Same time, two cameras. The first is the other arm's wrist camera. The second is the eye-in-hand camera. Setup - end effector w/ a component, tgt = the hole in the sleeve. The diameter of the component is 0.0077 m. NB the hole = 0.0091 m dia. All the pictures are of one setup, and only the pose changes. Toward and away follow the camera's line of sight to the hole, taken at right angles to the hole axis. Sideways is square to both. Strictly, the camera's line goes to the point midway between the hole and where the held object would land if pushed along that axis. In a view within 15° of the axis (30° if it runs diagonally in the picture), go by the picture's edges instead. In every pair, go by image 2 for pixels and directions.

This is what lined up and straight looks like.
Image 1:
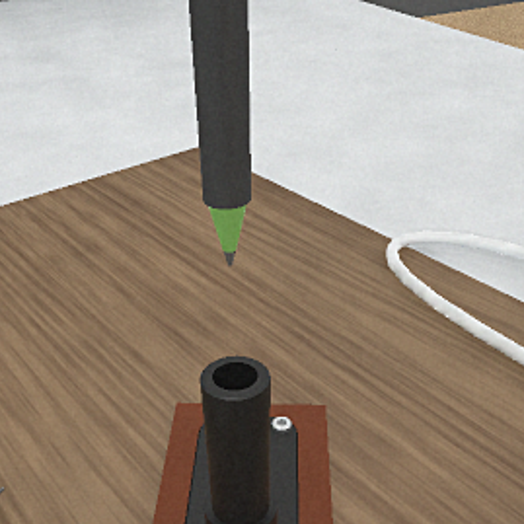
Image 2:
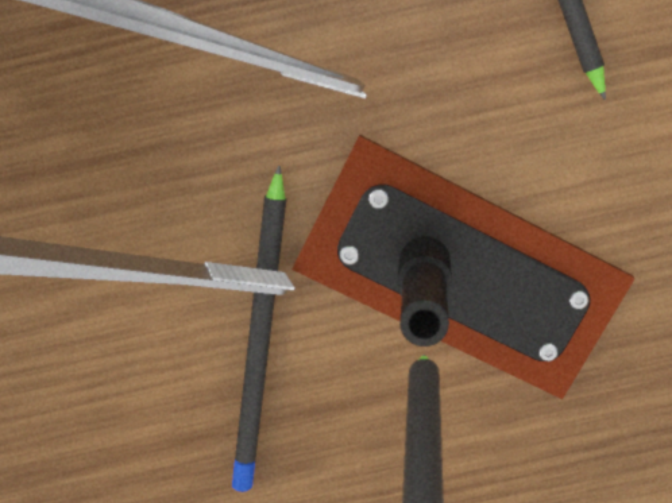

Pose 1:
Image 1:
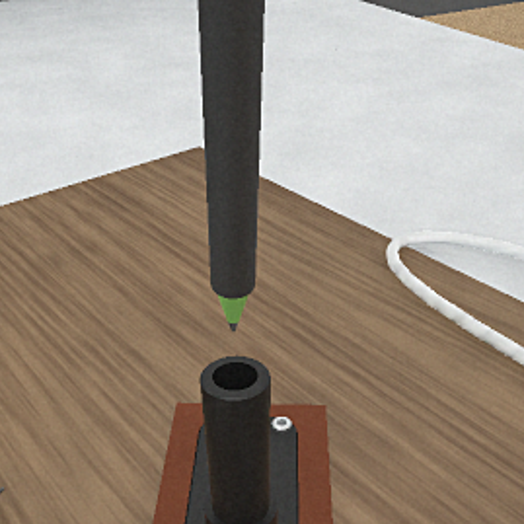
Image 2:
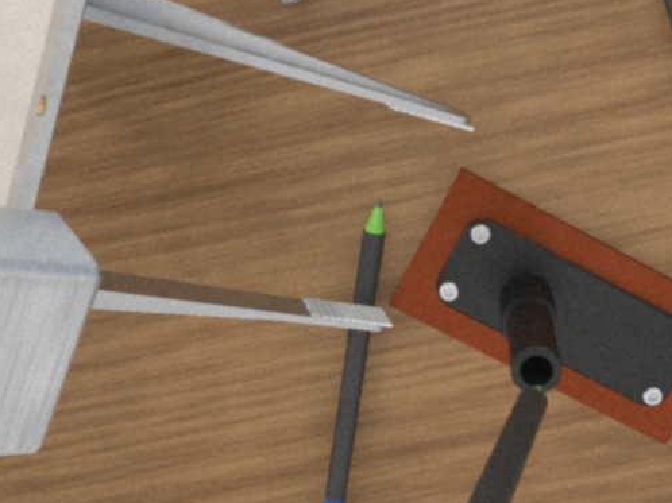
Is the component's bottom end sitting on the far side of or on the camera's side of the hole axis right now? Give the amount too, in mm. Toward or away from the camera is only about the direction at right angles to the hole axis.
far side, 0.1 mm
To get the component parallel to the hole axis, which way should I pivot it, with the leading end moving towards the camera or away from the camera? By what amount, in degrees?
towards, 5°
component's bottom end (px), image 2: x=538, y=386
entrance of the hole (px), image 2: x=536, y=371

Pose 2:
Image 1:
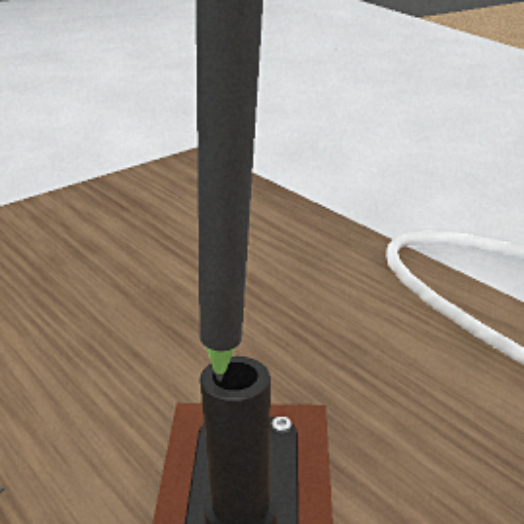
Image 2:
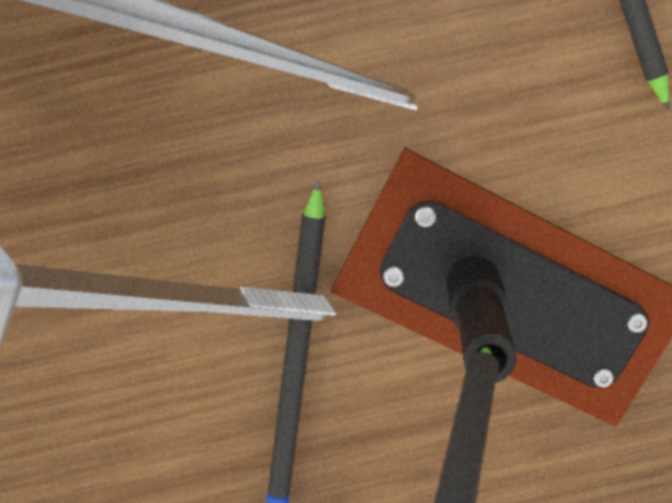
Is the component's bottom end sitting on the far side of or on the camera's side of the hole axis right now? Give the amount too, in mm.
camera's side, 3.9 mm
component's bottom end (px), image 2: x=486, y=348
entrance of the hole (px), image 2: x=490, y=359

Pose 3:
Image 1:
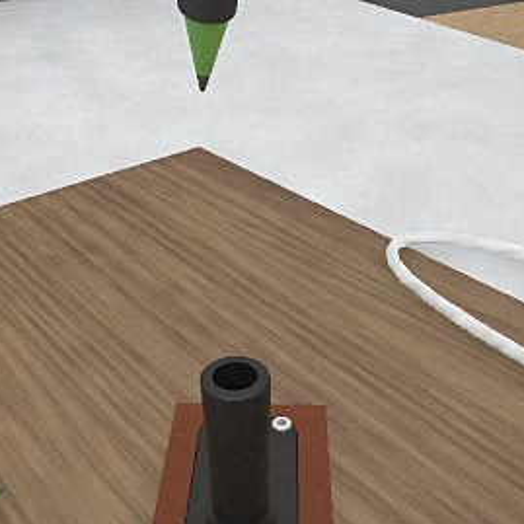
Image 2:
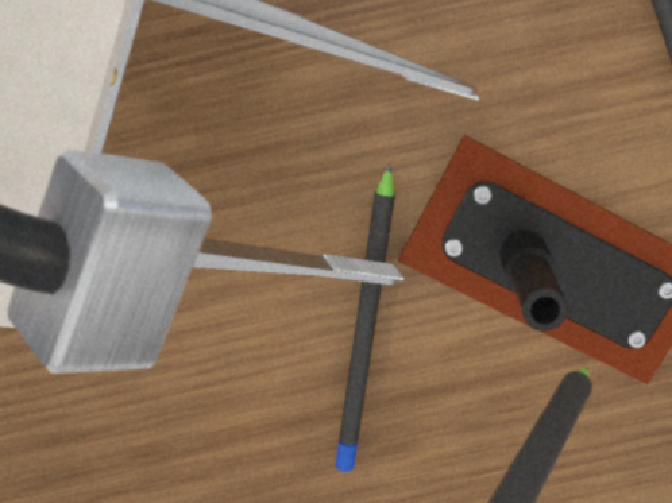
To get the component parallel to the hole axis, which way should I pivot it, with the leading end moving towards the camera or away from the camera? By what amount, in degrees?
towards, 9°
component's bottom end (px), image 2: x=586, y=369
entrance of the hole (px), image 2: x=545, y=310

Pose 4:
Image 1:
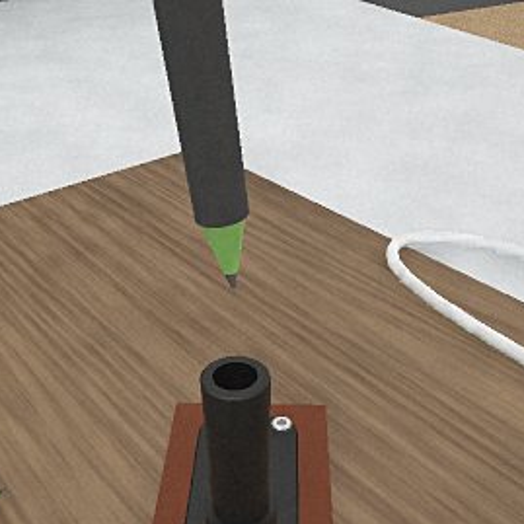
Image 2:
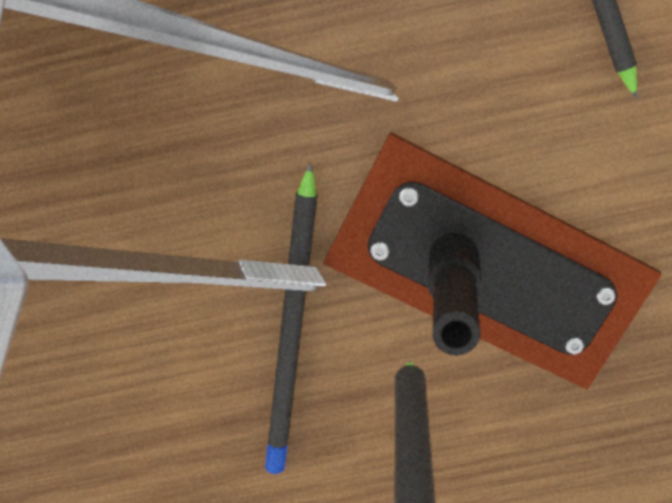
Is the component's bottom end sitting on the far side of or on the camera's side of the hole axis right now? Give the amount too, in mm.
camera's side, 4.5 mm
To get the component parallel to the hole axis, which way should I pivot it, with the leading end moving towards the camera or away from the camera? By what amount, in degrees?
towards, 5°
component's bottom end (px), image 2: x=409, y=362
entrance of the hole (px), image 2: x=456, y=334

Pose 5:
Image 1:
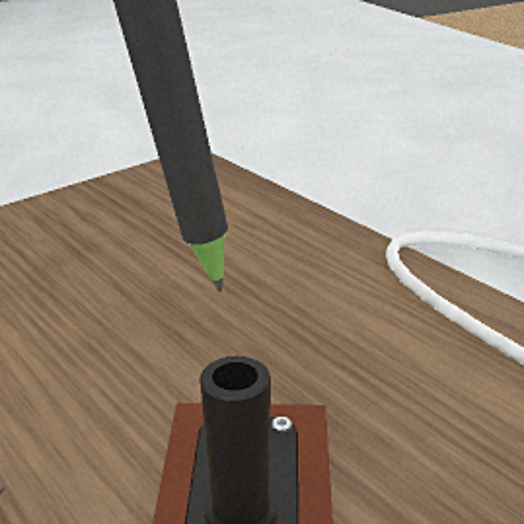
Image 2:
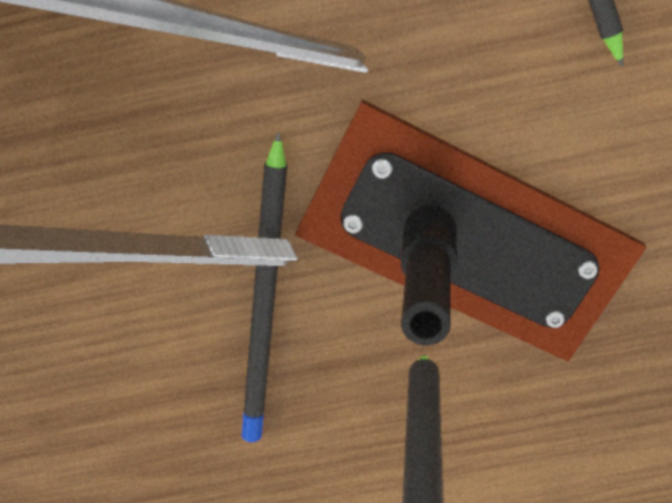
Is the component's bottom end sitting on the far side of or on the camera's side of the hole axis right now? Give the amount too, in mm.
camera's side, 2.1 mm
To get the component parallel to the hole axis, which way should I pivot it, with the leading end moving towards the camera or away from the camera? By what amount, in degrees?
towards, 10°
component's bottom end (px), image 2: x=424, y=355
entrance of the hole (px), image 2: x=425, y=324
